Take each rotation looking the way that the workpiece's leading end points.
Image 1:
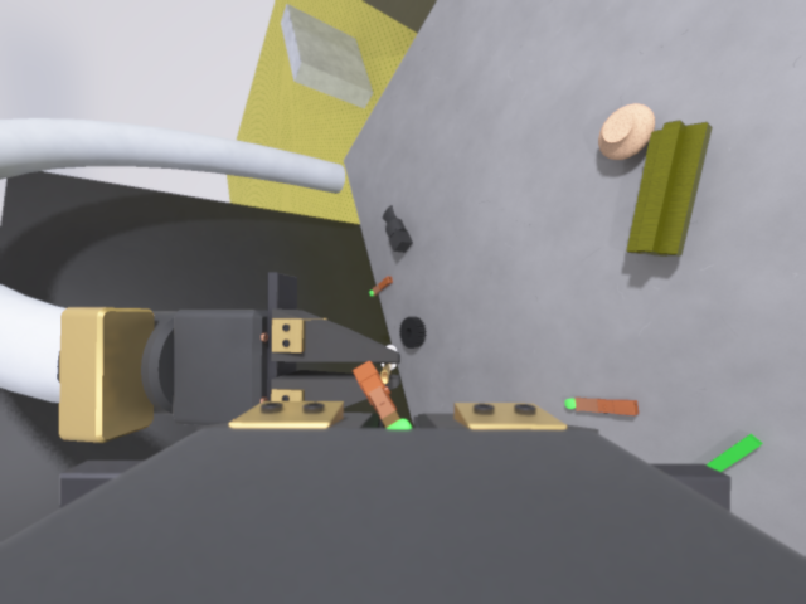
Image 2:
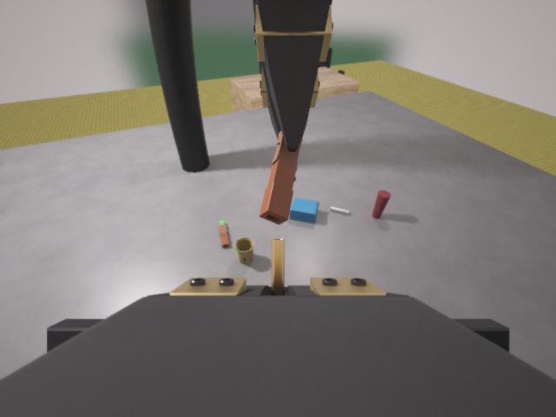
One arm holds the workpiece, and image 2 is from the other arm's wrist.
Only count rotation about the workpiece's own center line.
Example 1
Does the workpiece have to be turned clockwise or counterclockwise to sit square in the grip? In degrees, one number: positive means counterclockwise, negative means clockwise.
-27

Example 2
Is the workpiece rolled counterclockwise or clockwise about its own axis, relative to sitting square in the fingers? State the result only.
counterclockwise

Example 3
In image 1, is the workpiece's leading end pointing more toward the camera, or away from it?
away
